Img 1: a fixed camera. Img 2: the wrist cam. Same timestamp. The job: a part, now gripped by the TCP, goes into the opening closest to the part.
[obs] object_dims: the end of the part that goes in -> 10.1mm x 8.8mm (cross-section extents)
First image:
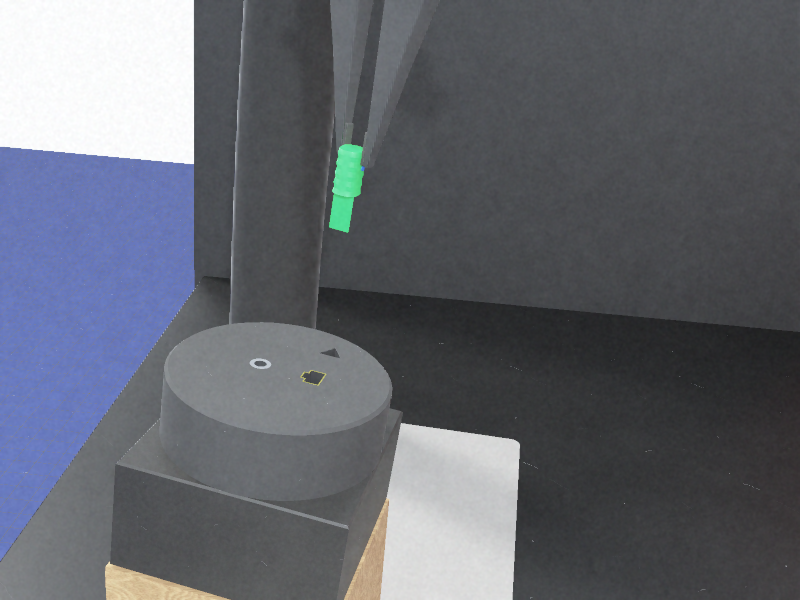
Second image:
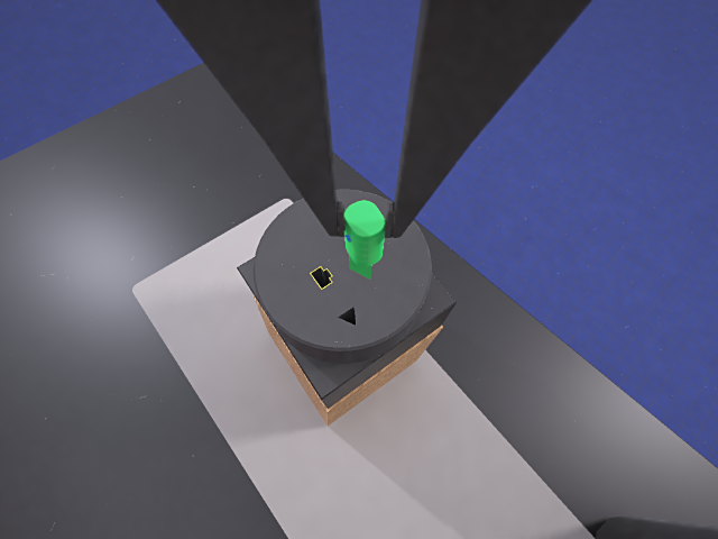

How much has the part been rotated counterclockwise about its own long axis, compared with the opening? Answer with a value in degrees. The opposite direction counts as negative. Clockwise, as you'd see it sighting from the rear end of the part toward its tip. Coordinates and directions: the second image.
-6
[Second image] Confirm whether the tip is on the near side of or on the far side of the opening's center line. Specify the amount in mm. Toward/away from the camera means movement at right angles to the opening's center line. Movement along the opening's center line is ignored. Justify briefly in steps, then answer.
The second image: tip at (363, 269), opening at (349, 316)
The first image: tip at (340, 228), opening at (331, 353)
Let g be the gap along the axis, d the offset away from the second image's camera, and s the offset to the right in the second image
s ≈ 7.3 mm
In the second image it looks 19.1 mm out along the axis: 0.31 g + 0.95 d - 0.05 s = 19.1
In the first image it looks 59.8 mm out along the axis: 0.89 g - 0.31 d + 0.33 s = 59.8
Solving: g = 64.3 mm, d = -0.5 mm
Answer: 0.5 mm to the near side
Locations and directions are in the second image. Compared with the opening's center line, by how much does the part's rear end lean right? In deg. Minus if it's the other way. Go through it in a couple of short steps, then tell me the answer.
Tip at (363, 269)
30 mm back along its center line: (364, 233)
If it were straight, that would be at (364, 233)
The difference has a component of 0.4 px left
At about 2.88 px/mm, that's 0.4 / 2.88 = 0.1 mm
Its rear end leans asin(0.1 / 30) = 0° that way
Answer: 0
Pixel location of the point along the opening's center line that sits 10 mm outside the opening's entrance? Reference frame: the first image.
(334, 335)
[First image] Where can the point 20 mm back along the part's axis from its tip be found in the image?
(346, 189)
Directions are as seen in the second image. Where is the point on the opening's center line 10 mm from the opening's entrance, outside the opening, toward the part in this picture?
(348, 310)
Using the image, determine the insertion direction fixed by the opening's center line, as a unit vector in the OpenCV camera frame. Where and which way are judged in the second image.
[0.00, 0.41, 0.91]
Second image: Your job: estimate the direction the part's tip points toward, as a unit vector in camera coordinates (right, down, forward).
[0.00, 0.41, 0.91]
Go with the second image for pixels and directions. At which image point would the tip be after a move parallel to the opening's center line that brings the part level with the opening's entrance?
(362, 316)
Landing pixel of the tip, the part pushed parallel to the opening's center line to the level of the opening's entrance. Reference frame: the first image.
(323, 346)
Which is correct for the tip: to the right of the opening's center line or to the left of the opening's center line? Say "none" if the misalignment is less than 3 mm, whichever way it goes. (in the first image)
left
